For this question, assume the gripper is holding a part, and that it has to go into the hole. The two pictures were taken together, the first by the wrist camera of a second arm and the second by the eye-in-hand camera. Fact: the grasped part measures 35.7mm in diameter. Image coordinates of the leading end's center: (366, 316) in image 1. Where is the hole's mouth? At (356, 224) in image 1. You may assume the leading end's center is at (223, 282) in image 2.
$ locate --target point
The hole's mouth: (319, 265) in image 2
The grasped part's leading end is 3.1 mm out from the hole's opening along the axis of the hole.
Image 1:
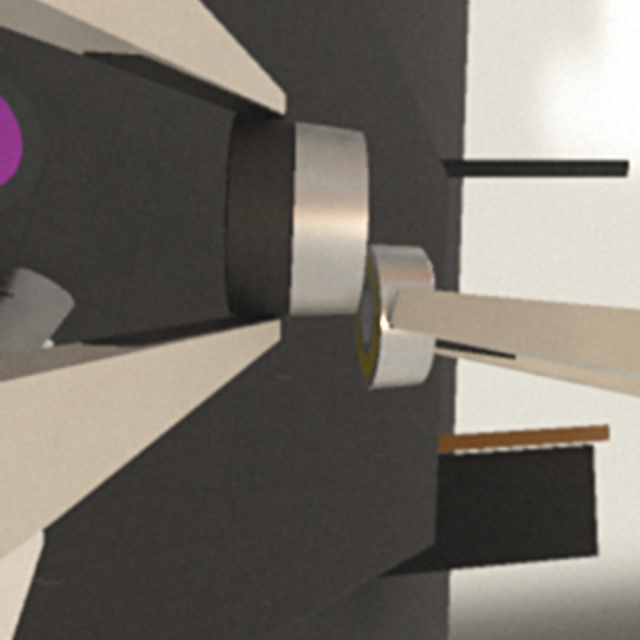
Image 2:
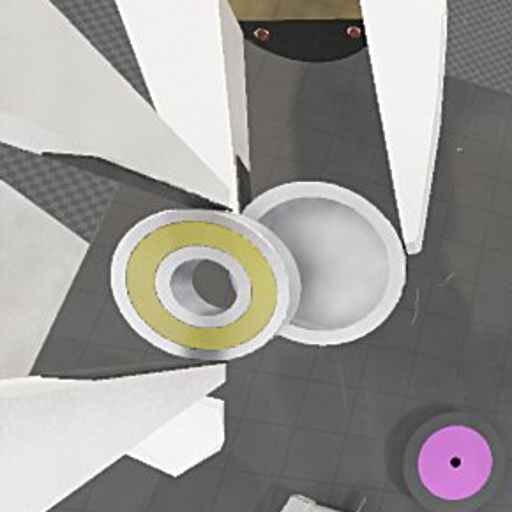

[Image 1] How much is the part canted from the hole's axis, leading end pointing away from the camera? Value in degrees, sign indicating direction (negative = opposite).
-4
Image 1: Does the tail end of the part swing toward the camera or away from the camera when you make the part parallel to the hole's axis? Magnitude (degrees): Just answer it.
4 degrees toward
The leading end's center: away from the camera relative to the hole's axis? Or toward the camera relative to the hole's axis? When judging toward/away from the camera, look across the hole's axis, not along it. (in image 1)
Away
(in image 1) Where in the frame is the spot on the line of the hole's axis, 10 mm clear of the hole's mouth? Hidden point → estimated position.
(400, 227)
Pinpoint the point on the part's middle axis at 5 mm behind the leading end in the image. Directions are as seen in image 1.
(387, 315)
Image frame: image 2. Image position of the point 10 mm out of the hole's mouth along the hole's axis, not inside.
(311, 266)
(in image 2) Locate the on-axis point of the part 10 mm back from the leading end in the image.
(207, 286)
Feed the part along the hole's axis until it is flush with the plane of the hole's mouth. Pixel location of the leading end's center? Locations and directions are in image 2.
(228, 281)
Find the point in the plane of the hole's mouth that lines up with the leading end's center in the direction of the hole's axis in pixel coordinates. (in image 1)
(352, 316)
